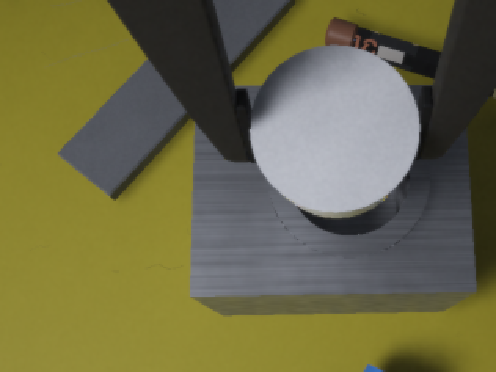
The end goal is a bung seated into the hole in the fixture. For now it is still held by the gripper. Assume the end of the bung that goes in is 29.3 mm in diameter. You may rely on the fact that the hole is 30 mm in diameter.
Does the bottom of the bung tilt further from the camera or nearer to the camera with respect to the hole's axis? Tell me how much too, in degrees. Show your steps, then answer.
If it were straight, the bung would be seen about 20° from end-on
It's seen about 12° from end-on
Its back end leans 20 - 12 = 8° nearer to the camera, so its bottom points further from the camera
Final answer: Further, 8 deg
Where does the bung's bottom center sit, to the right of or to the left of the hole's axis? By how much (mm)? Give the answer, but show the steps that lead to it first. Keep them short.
Bottom at (338, 163), hole at (349, 176)
Gap along the axis ≈ 9.9 mm
Pushed straight in, it lands at (337, 177)
Its miss has a component of 11.5 px to the left
Scale that way ≈ 4.03 px/mm
Offset = 11.5 / 4.03 = 2.9 mm
Final answer: Left, 2.9 mm
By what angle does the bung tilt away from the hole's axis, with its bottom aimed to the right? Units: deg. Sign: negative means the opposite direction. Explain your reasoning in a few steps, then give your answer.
Bottom at (338, 163)
30 mm back along its center line: (335, 129)
If it were straight, that would be at (339, 109)
The difference has a component of 3.4 px to the left
At about 5.41 px/mm, that's 3.4 / 5.41 = 0.6 mm
Its back end leans asin(0.6 / 30) = 1° that way, so its bottom points to the right
Final answer: 1
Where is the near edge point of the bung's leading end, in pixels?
(335, 213)
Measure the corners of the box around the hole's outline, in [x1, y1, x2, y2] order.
[289, 120, 409, 235]
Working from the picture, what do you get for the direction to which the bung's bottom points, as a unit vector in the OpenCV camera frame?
[-0.01, 0.06, 1.00]
